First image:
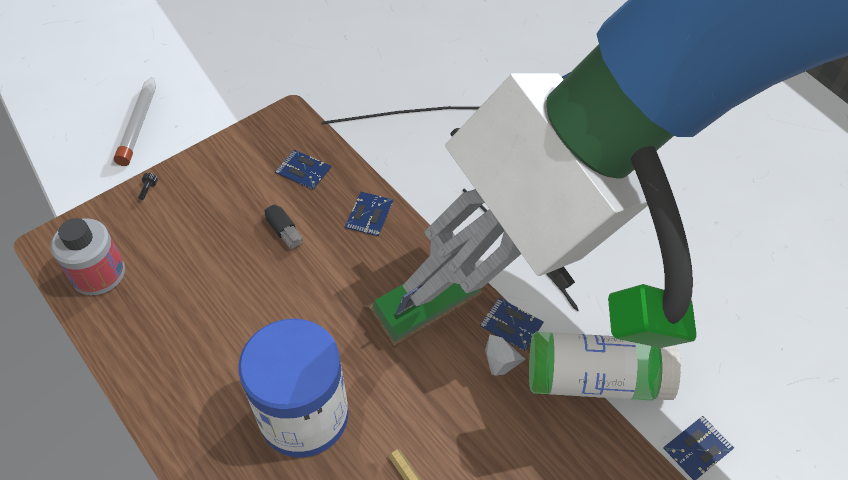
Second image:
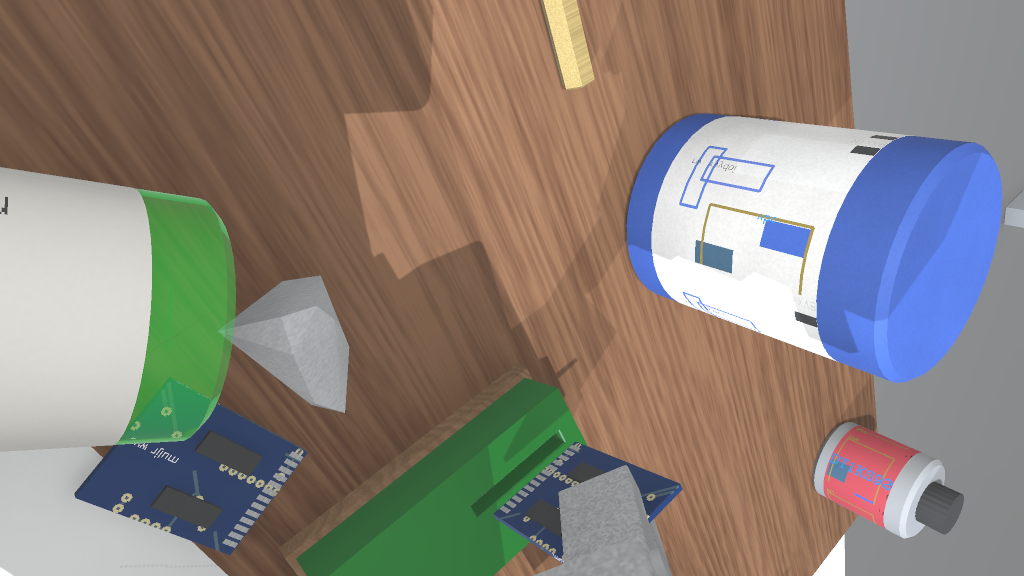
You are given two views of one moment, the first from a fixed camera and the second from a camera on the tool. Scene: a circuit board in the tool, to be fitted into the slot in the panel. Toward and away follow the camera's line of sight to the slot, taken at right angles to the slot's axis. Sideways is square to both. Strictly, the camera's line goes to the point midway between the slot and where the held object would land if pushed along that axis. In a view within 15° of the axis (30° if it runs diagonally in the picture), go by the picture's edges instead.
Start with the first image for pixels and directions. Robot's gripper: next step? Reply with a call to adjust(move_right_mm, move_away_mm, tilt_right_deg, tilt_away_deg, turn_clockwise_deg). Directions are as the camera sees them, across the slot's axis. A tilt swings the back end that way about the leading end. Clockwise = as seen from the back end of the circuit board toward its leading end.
adjust(0.3, 0.7, 0, 0, 0)
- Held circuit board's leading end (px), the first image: (413, 304)
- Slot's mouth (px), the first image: (412, 306)
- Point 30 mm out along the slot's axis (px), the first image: (418, 293)
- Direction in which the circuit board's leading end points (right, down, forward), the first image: [-0.15, 0.38, 0.91]
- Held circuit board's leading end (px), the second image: (536, 478)
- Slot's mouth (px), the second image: (519, 473)
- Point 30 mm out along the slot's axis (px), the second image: (589, 510)
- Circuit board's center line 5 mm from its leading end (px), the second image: (547, 484)
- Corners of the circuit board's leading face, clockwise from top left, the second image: (492, 513), (575, 441), (577, 445), (495, 518)
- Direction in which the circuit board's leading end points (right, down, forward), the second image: [-0.51, -0.05, 0.86]
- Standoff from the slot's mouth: 7.2 mm
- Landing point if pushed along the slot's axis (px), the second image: (521, 470)
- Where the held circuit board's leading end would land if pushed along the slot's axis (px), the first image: (411, 307)
